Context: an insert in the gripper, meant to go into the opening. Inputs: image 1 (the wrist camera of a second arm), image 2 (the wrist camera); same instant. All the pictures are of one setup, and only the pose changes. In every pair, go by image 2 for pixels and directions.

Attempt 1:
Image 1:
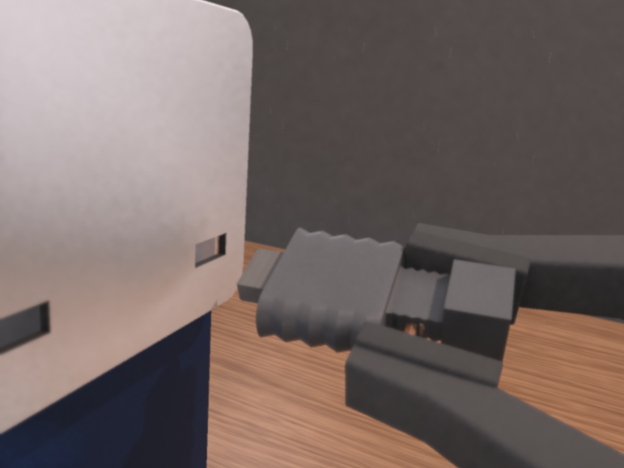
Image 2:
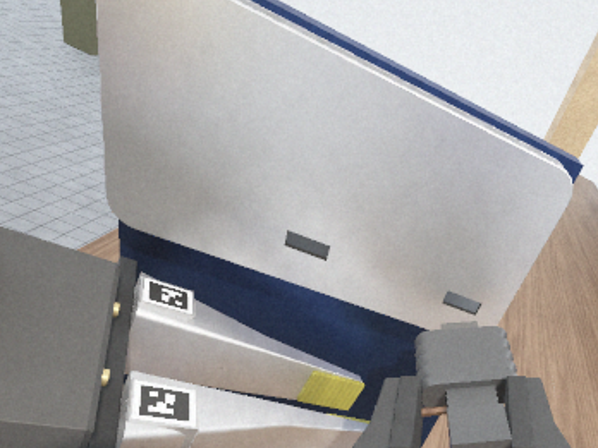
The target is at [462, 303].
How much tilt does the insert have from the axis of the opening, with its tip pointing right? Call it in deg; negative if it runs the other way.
-4

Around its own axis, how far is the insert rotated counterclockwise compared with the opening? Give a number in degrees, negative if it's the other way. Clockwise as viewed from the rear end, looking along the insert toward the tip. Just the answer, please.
25

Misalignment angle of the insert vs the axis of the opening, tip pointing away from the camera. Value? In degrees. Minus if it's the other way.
-2

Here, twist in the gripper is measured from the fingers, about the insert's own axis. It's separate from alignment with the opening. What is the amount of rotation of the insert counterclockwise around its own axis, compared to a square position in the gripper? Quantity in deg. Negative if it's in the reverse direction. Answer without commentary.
0

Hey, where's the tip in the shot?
[458, 327]

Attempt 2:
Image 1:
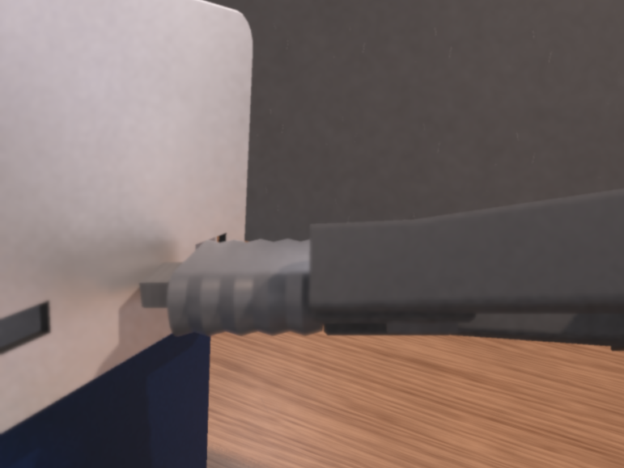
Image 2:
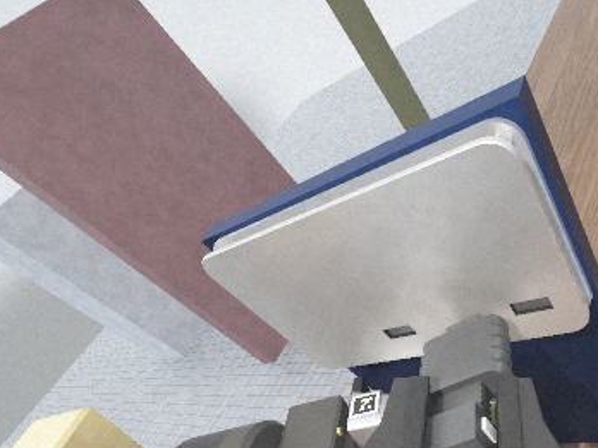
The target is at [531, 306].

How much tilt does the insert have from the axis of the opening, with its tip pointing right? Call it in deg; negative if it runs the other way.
-10

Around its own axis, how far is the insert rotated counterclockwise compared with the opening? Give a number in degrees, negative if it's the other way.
1

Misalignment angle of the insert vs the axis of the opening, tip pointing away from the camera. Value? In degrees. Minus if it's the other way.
15

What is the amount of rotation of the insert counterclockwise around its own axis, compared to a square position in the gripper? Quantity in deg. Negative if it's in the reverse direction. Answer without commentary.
29

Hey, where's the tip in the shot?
[465, 325]

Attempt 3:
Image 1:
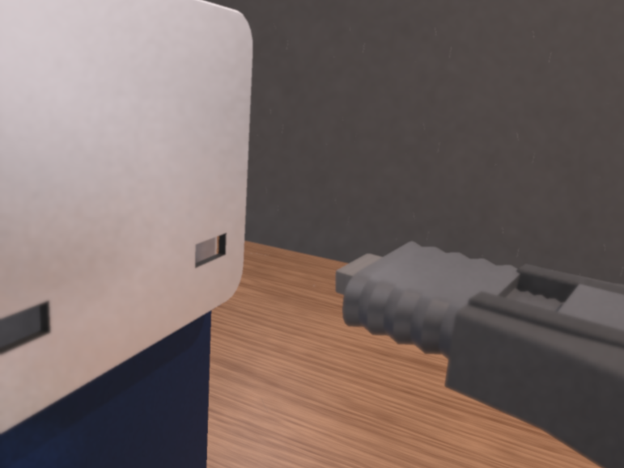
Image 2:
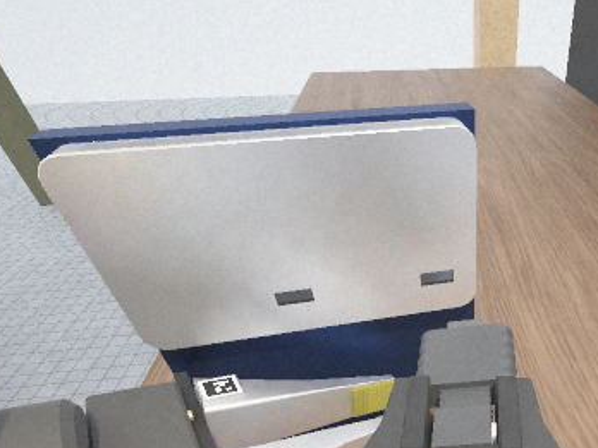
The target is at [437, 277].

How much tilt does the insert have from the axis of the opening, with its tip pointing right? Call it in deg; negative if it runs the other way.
14

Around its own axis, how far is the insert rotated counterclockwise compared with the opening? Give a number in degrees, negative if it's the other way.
7

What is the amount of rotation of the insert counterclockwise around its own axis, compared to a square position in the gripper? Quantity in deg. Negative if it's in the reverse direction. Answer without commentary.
7

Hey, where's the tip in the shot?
[467, 325]

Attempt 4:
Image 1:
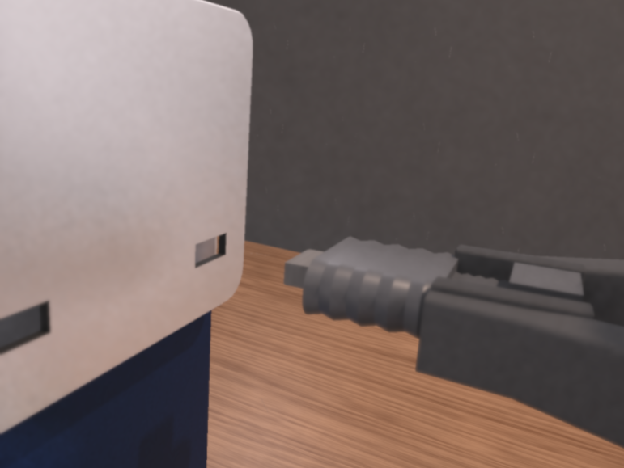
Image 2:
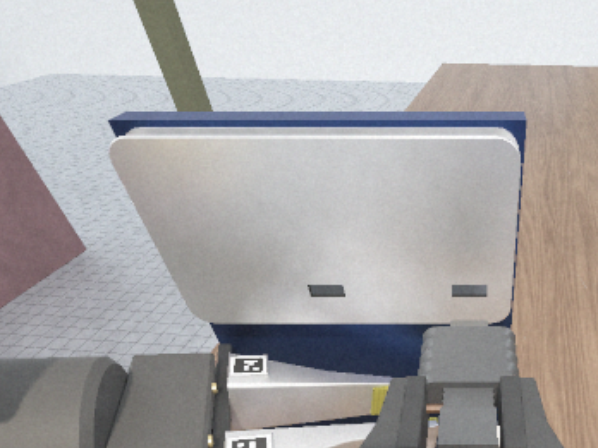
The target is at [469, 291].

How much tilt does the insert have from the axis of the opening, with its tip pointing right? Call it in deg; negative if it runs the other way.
0

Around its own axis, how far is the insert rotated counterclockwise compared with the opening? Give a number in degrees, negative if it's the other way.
0

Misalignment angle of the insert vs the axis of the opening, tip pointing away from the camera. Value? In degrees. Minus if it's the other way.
0

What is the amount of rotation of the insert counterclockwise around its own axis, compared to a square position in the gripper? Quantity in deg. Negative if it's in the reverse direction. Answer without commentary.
0

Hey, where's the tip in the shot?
[469, 325]
